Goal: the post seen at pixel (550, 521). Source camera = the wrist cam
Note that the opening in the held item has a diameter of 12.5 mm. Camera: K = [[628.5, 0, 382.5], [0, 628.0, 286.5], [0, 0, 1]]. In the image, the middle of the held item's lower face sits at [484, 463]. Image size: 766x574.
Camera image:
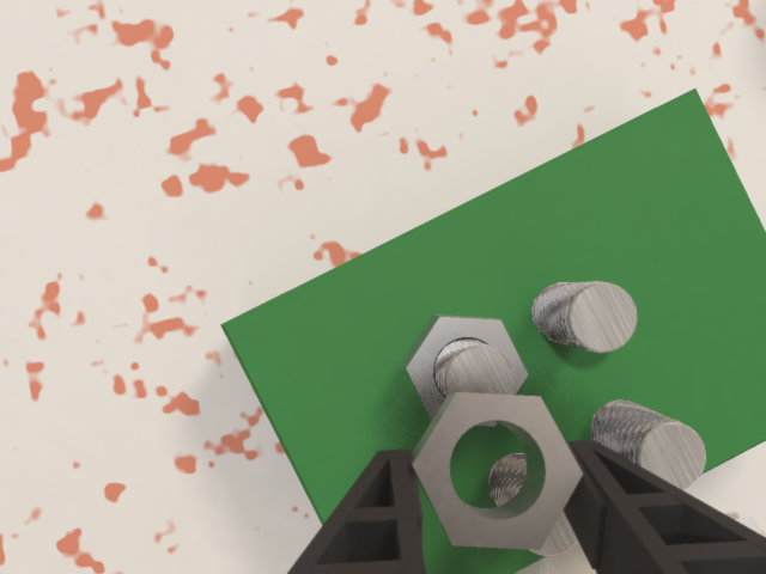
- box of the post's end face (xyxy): [515, 486, 584, 556]
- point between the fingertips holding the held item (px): [486, 474]
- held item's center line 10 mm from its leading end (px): [497, 469]
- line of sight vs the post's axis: 26°
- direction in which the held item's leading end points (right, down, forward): [-0.02, 0.20, 0.98]
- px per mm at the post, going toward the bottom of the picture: 6.1
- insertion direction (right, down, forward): [-0.04, 0.00, 1.00]
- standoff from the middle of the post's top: 10.5 mm
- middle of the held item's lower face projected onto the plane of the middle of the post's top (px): [470, 445]
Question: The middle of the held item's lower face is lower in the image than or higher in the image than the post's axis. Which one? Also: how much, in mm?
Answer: 12.6 mm higher
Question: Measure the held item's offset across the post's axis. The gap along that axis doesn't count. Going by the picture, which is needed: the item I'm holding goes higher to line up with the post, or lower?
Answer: lower
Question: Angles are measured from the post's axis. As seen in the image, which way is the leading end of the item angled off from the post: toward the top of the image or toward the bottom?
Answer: bottom
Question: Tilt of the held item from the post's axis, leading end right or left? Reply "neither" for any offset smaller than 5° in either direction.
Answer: neither
